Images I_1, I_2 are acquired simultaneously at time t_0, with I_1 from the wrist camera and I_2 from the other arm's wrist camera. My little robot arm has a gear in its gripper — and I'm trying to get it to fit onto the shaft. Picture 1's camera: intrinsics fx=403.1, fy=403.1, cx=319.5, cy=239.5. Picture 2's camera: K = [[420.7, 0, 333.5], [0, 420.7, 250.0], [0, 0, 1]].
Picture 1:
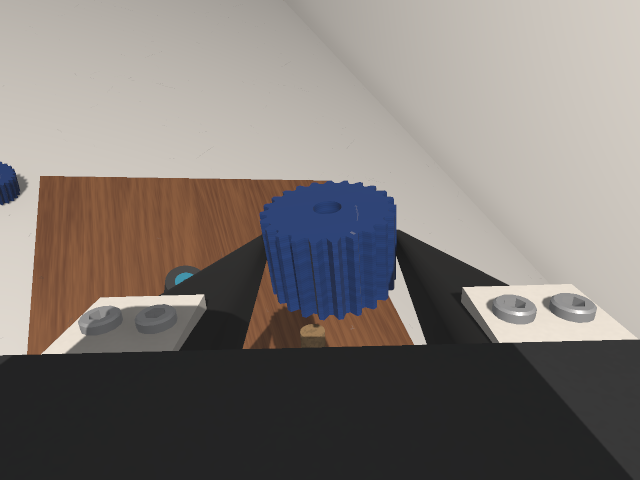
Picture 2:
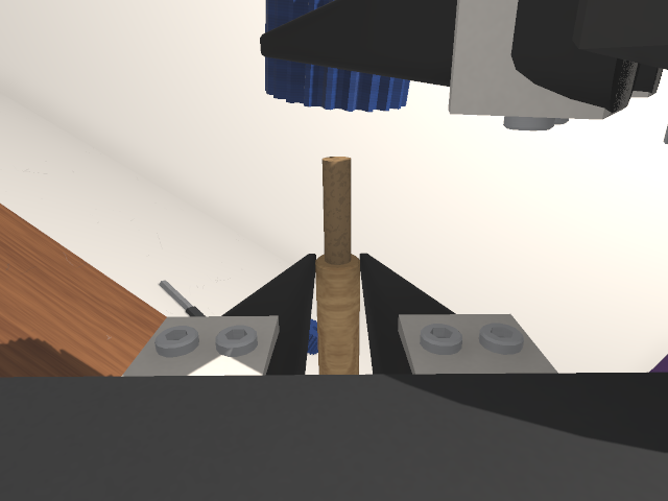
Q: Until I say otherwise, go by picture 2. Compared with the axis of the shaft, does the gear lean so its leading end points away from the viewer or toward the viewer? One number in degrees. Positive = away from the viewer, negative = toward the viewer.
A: 8
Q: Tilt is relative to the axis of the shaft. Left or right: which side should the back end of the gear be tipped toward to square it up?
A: Left
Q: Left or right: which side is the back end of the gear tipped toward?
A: Right
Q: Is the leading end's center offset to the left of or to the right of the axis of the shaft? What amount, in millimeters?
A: 0 mm
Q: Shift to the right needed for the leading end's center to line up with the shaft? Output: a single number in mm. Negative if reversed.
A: 0
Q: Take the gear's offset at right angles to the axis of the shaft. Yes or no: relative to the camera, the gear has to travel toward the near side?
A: Yes
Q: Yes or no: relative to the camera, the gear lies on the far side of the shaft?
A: Yes
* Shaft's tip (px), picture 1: [312, 331]
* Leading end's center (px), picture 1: [333, 278]
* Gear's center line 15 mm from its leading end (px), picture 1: [329, 233]
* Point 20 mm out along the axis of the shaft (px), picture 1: [309, 268]
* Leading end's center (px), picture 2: [336, 95]
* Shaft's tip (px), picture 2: [336, 158]
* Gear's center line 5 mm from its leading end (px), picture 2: [338, 74]
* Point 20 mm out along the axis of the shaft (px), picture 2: [335, 70]
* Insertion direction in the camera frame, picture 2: [0.01, 0.93, 0.37]
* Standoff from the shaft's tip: 14 mm
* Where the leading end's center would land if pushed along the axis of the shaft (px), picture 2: [336, 153]
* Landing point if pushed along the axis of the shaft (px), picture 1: [334, 320]
